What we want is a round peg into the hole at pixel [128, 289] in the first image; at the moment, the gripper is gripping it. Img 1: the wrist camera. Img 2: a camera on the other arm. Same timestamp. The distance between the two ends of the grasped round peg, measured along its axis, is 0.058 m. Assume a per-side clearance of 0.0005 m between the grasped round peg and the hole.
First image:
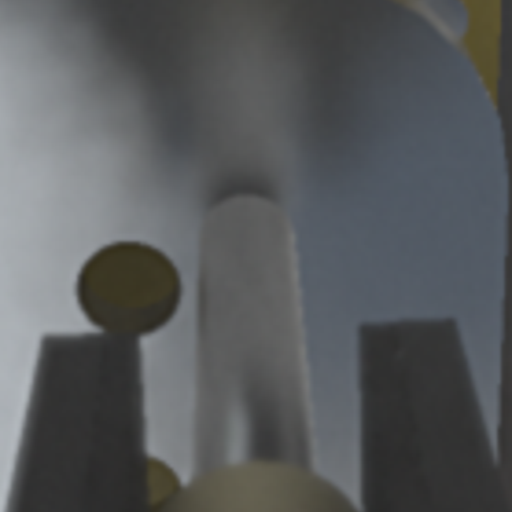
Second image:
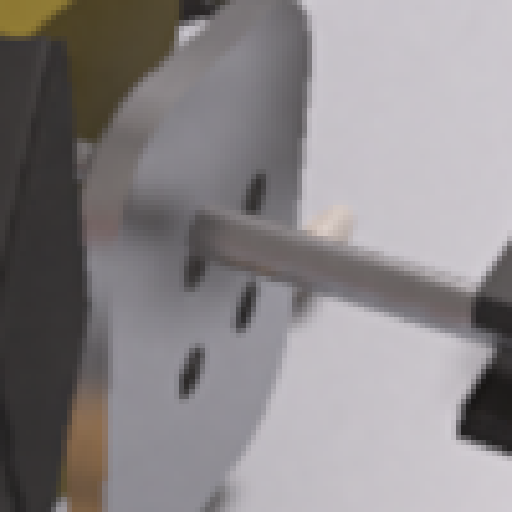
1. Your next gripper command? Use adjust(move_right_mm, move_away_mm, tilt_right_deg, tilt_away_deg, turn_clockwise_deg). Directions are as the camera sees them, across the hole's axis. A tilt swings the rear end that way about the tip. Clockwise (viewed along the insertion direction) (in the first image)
adjust(-9.4, 6.0, 0, 0, 0)
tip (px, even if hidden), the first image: (246, 236)
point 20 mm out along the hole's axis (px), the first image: (116, 399)
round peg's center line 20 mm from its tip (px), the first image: (250, 341)
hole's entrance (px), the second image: (197, 262)
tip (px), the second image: (198, 228)
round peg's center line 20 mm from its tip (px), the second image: (332, 269)
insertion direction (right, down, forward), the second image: [-0.90, -0.30, 0.31]
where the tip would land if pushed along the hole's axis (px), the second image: (183, 224)
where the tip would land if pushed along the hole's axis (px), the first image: (246, 226)
